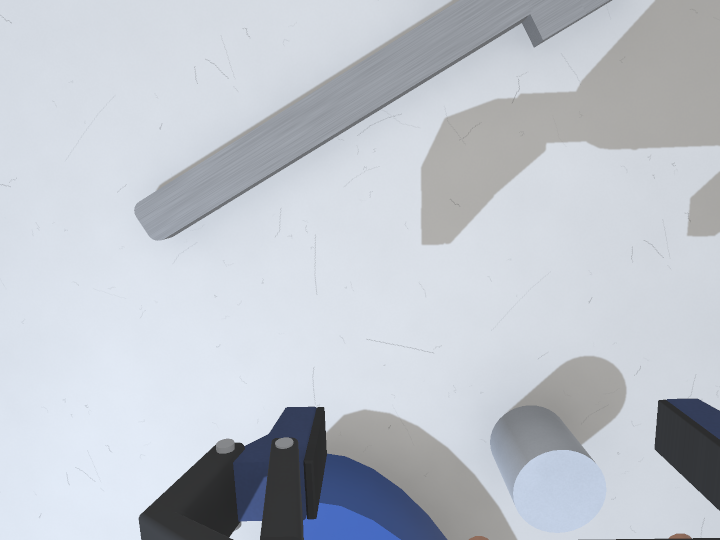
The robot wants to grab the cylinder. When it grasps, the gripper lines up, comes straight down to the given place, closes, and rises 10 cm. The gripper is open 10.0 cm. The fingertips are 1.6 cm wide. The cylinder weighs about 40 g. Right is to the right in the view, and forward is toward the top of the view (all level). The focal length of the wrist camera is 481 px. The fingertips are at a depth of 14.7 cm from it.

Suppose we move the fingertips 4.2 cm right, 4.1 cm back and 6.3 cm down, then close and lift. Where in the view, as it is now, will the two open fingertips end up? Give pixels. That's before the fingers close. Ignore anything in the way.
[433, 443] and [659, 439]

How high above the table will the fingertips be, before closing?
1.9 cm

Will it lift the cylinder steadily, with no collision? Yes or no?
Yes
